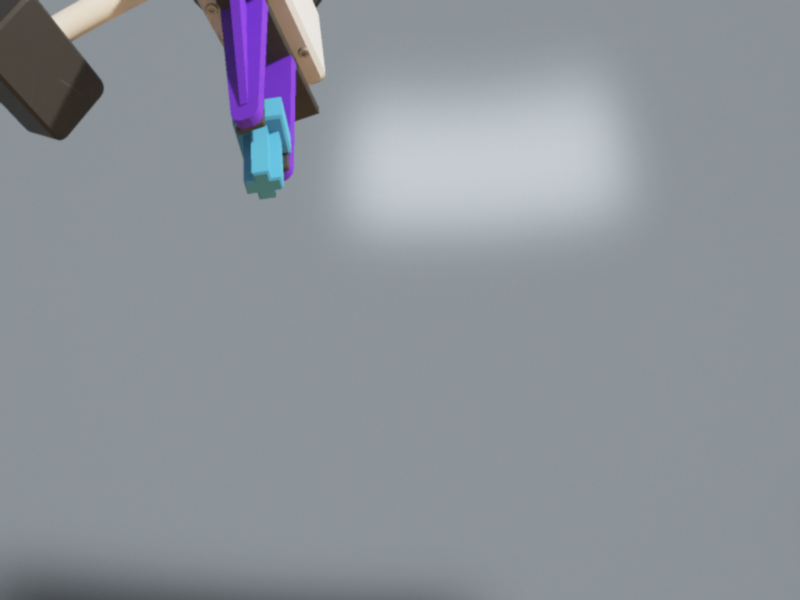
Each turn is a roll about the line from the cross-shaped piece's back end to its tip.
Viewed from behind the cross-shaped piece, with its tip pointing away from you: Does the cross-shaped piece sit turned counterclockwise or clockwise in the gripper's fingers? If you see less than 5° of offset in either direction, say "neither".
counterclockwise

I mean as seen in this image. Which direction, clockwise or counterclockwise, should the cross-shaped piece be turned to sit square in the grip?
counterclockwise

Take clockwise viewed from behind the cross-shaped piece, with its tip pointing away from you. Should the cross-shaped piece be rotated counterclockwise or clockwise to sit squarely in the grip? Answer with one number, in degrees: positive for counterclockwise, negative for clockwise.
-12.0
